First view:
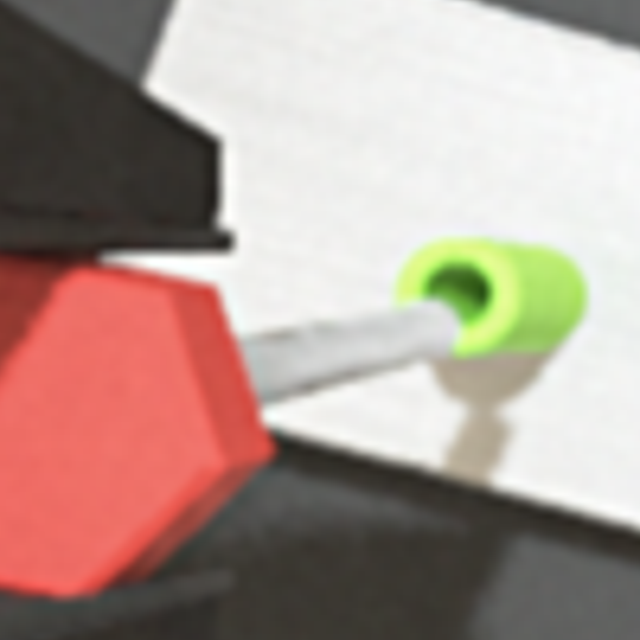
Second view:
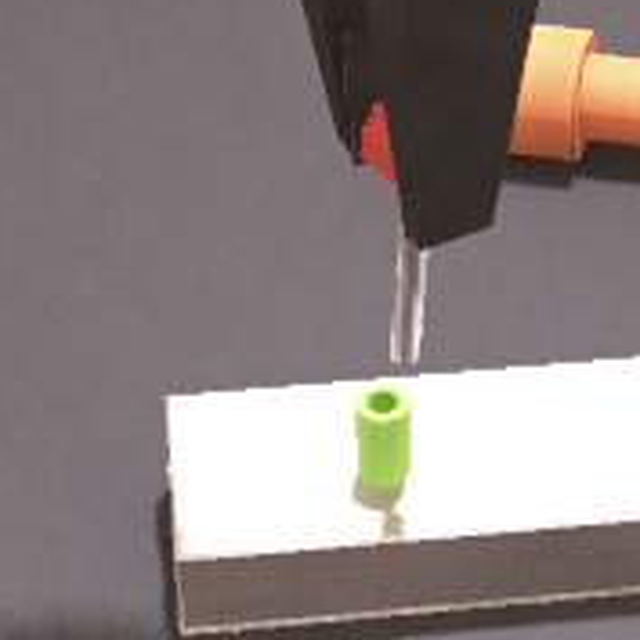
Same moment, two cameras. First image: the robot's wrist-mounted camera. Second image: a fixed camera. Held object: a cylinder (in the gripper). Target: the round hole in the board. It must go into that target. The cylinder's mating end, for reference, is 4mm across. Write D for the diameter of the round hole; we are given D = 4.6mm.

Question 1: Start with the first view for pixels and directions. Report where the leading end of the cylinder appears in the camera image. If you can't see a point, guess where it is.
(428, 330)
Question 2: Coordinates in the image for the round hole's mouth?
(454, 294)
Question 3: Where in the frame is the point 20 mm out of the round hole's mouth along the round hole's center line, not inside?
(311, 289)
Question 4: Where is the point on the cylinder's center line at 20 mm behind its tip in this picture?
(283, 364)
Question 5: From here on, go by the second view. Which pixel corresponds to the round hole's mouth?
(382, 400)
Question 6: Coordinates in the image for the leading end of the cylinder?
(403, 357)
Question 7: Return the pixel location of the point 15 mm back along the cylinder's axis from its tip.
(410, 283)
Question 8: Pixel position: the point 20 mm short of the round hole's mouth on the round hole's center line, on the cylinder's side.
(380, 295)
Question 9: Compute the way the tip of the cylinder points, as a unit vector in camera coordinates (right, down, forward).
[-0.08, 0.68, 0.73]
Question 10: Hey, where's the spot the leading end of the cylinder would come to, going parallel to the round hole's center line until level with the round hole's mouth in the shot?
(404, 406)
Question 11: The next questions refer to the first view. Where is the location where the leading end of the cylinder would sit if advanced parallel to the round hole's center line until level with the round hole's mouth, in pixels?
(489, 330)
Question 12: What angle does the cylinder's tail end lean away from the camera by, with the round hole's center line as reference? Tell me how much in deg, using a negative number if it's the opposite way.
-2
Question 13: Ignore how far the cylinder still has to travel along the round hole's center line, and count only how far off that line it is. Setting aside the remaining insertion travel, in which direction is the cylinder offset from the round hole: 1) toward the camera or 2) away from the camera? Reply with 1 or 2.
1
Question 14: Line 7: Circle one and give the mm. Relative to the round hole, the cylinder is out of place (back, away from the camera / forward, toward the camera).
Forward, toward the camera, 2 mm
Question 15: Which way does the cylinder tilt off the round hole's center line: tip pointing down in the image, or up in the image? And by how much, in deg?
Up, 5 degrees
